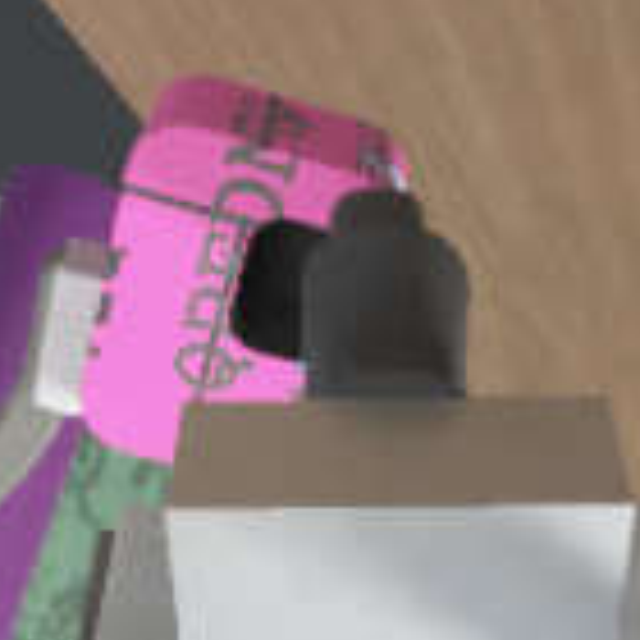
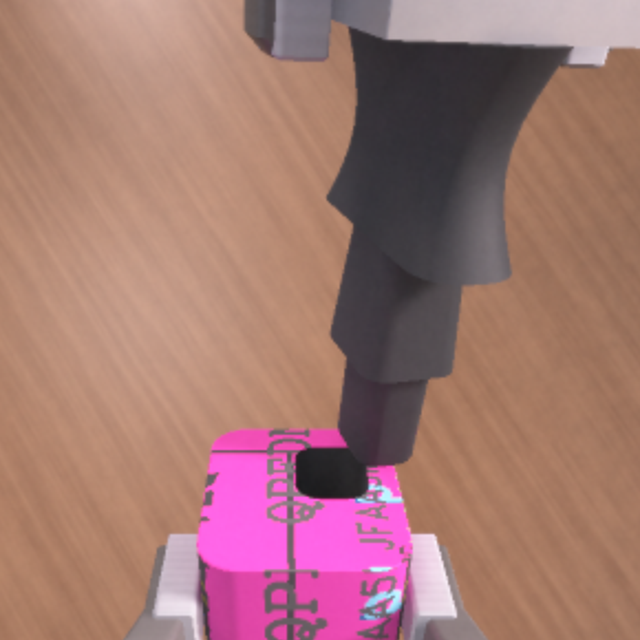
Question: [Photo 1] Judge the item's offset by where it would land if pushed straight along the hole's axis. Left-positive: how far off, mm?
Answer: -10 mm
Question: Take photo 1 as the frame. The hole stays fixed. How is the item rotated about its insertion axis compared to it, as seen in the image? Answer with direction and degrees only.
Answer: counterclockwise 17 degrees
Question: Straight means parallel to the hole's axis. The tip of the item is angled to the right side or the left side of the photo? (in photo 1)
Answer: It is angled to the left side.
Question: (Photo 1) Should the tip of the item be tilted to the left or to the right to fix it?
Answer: The tip should be tilted to the right.
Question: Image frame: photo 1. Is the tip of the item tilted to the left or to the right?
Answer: The tip is tilted to the left.
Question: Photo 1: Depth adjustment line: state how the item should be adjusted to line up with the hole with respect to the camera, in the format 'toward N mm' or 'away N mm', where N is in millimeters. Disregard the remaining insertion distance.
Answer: away 7 mm
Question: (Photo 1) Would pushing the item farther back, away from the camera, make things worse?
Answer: No
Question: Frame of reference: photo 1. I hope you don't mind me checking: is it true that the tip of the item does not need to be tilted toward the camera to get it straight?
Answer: Yes
